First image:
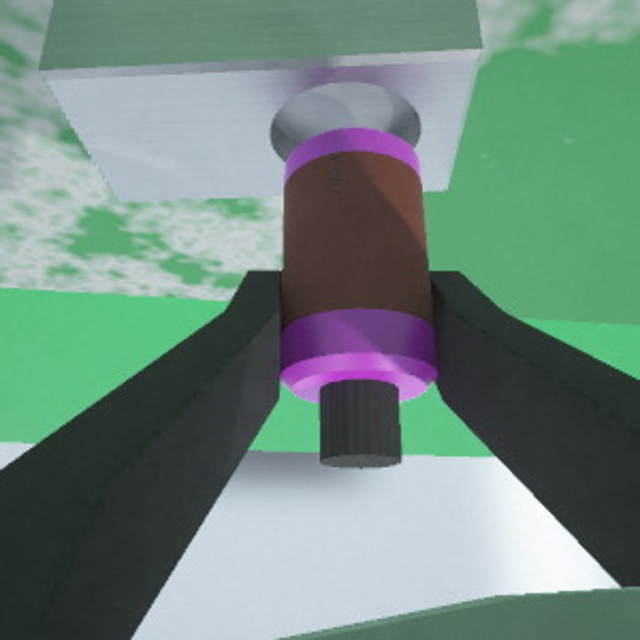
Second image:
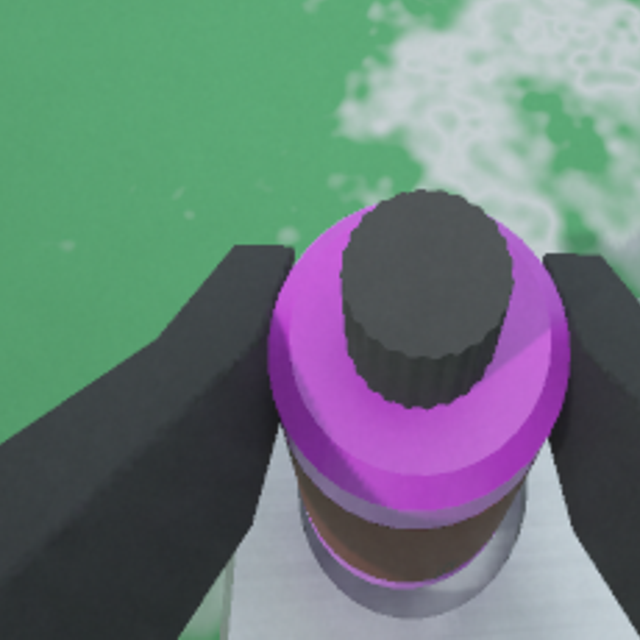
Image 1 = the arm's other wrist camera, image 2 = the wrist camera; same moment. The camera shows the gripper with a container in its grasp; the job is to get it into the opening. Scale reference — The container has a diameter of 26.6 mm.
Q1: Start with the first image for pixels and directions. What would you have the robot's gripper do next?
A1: It's lined up and straight, so guide it straight in.
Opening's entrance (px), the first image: (344, 136)
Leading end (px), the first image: (351, 163)
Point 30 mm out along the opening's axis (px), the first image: (348, 267)
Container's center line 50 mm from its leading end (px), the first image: (359, 411)
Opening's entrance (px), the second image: (413, 474)
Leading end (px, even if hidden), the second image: (407, 461)
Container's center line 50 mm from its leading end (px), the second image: (423, 310)
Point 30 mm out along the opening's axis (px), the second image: (422, 406)
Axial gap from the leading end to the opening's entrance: 6.8 mm
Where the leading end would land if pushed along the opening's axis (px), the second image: (405, 474)
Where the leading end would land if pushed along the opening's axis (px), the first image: (350, 135)
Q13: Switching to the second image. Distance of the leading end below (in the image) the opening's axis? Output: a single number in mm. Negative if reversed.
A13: 0.1
